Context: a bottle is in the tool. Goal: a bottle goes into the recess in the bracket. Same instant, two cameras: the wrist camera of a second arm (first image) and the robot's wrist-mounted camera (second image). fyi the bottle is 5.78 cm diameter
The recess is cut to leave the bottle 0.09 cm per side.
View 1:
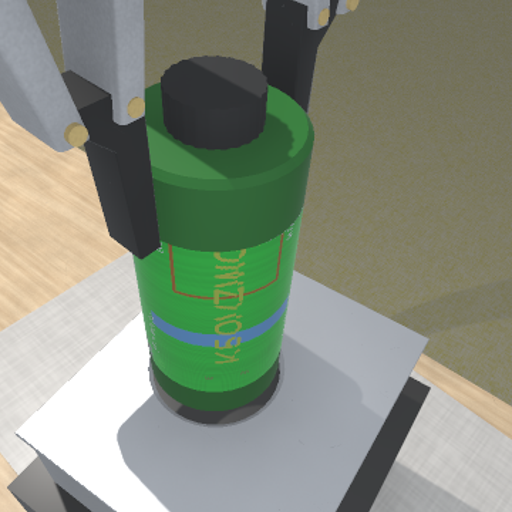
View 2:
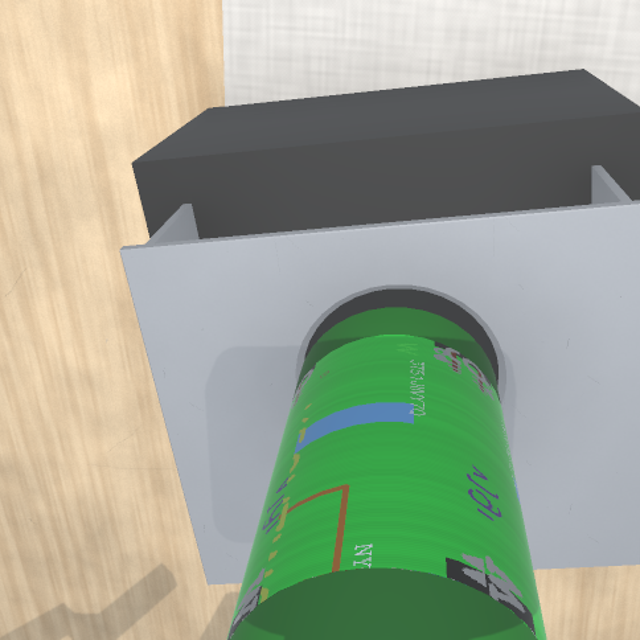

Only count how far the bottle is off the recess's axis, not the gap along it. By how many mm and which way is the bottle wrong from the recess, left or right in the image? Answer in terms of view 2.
0.7 mm left
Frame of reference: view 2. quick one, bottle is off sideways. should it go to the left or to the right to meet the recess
to the right
